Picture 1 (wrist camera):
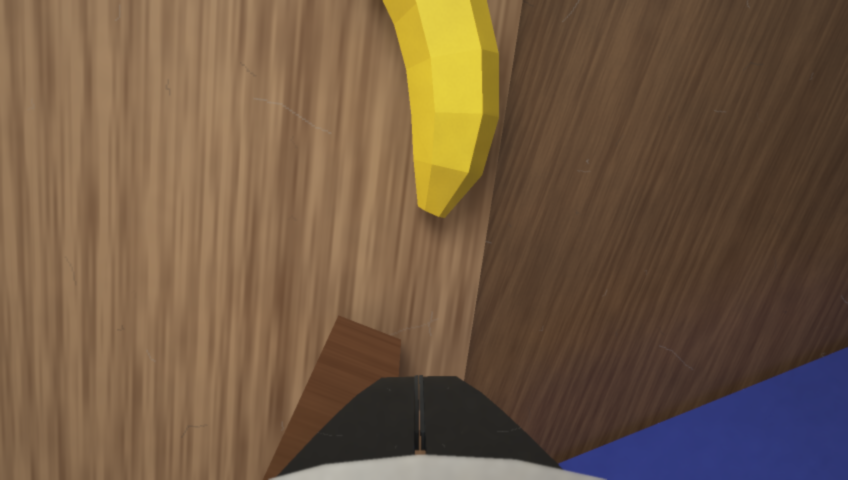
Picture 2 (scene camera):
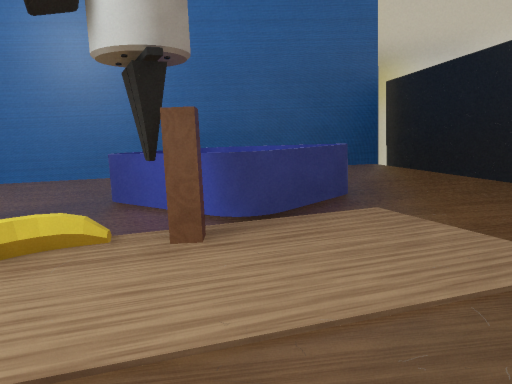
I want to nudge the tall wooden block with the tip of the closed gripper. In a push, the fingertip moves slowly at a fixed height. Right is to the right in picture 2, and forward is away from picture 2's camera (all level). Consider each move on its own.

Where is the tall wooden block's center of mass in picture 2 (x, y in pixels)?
[184, 175]

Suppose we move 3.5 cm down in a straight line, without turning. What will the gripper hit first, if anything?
The tall wooden block

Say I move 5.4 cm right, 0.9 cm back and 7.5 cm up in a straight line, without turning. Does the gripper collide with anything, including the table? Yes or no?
Yes

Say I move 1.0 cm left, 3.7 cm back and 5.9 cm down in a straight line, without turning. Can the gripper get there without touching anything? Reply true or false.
false
